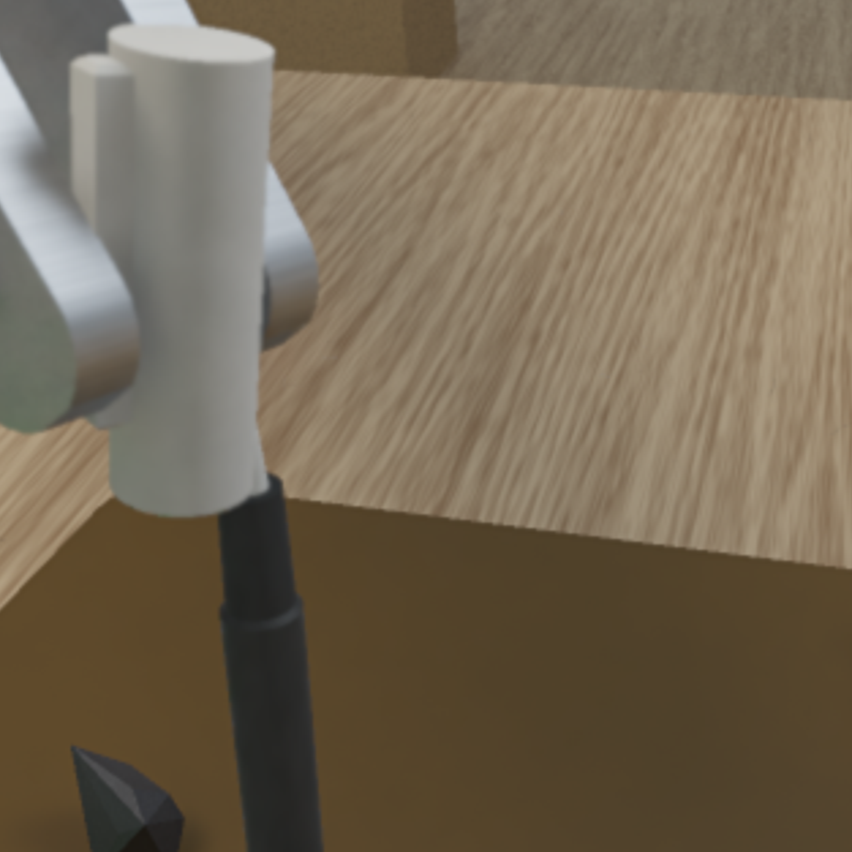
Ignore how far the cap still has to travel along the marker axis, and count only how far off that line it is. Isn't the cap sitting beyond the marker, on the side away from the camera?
No
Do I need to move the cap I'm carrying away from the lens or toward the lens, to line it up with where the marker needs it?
I need to move it away from the lens.
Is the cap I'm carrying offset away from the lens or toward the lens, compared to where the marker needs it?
It's offset toward the lens.
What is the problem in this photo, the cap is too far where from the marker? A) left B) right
A
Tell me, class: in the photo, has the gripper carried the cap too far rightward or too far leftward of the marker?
It has carried it too far leftward.
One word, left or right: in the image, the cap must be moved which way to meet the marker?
right
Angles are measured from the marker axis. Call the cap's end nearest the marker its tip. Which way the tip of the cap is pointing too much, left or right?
It points too much to the left.
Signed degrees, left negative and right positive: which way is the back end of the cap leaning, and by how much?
+7°
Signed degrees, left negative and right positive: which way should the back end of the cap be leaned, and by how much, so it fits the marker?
-7°
